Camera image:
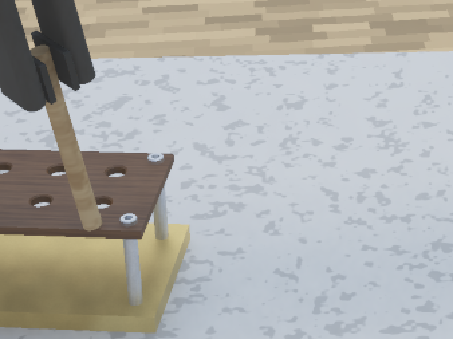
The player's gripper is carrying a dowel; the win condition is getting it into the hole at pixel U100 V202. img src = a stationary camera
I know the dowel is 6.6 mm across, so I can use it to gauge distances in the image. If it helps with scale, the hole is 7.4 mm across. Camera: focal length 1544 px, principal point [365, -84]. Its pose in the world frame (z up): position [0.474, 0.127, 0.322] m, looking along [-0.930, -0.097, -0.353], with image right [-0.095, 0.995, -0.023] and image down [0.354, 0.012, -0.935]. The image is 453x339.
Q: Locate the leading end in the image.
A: [92, 224]
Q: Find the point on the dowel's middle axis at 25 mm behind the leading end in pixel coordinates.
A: [74, 165]
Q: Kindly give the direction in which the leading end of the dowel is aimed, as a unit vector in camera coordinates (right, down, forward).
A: [0.17, 0.88, 0.45]
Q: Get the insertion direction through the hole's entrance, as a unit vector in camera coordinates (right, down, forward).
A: [0.02, 0.94, 0.35]
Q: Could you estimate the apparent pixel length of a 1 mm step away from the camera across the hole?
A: 1.5
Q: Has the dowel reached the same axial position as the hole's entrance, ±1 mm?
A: yes
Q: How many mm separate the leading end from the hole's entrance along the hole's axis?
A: 0.7 mm
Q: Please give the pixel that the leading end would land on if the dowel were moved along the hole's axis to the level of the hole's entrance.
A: [92, 226]
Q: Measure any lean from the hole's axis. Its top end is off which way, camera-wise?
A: Toward the camera.
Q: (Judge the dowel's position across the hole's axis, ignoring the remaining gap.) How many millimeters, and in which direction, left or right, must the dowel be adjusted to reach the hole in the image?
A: 3.5 mm, right
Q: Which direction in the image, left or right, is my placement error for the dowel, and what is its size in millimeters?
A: Left, 3.5 mm
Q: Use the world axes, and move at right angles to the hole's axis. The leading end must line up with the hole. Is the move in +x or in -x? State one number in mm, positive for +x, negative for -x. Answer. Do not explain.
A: -15.7
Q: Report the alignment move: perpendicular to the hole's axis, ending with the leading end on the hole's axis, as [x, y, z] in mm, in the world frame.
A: [-15.7, -1.3, 0.0]
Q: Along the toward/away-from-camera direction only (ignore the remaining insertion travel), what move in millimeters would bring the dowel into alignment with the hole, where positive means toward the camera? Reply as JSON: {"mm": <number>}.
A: {"mm": -15.4}
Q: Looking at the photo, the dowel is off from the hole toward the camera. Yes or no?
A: Yes
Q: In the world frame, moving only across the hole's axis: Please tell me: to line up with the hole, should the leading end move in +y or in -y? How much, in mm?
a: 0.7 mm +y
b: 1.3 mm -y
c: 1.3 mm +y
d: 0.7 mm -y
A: b
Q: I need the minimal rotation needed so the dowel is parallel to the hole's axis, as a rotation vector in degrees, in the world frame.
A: [-8, -7, 0]
